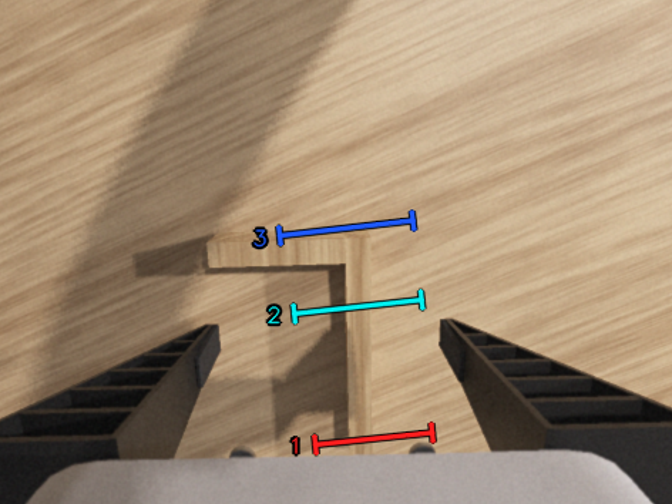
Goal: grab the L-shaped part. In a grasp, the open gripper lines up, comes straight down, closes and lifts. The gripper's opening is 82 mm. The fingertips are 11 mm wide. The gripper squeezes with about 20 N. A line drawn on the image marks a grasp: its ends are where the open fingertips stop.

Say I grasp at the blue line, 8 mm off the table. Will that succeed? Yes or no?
No
